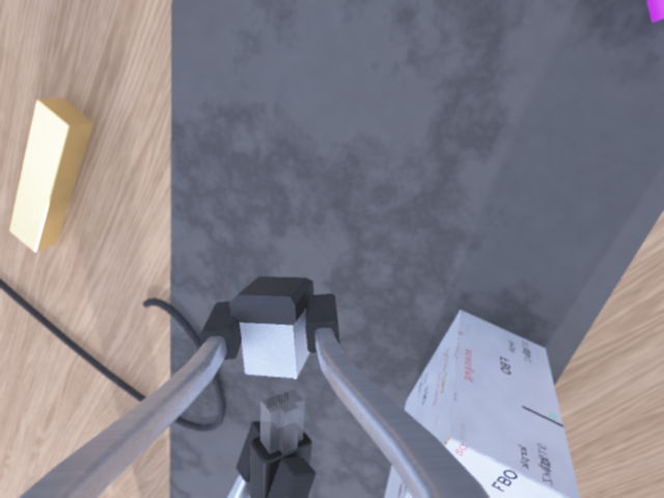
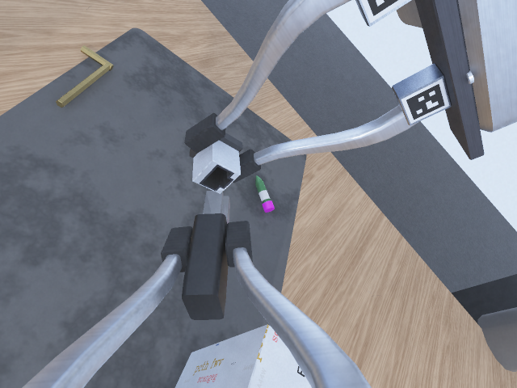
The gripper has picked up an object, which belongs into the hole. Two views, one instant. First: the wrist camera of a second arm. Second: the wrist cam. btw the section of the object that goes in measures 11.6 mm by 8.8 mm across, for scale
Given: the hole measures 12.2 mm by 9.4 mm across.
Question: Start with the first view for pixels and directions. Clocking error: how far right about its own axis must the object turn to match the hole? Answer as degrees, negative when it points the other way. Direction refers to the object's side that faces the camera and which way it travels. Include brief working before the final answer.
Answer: Across its leading end, its midline runs from (265, 406) to (299, 394)
Matched to the hole, that would run from (276, 412) to (288, 388)
So it's rolled about 43° left
Final answer: 43

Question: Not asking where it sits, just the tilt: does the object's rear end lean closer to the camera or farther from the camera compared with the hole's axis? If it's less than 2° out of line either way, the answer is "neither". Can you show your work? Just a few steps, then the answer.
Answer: Leading end at (283, 399)
20 mm back along its center line: (281, 453)
If it were straight, that would be at (288, 454)
The difference has a component of 2.0 px farther from the camera
At about 2.3 px/mm, that's 2.0 / 2.3 = 0.9 mm
Its rear end leans asin(0.9 / 20) = 3° that way, so its leading end points closer to the camera
Final answer: Farther

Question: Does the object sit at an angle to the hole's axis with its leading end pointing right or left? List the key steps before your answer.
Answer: Leading end at (283, 399)
20 mm back along its center line: (281, 453)
If it were straight, that would be at (288, 454)
The difference has a component of 6.9 px left
At about 3.19 px/mm, that's 6.9 / 3.19 = 2.2 mm
Its rear end leans asin(2.2 / 20) = 6° that way, so its leading end points right
Final answer: Right
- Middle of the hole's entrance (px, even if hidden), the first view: (280, 362)
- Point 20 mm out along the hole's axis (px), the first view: (285, 419)
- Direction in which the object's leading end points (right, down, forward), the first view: [0.06, -0.96, -0.28]
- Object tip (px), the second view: (216, 200)
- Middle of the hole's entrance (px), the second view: (216, 178)
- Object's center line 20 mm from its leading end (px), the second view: (211, 238)
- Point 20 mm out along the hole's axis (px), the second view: (217, 213)
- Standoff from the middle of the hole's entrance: 12.9 mm
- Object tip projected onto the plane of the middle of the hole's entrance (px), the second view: (216, 178)
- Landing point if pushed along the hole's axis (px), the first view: (279, 362)
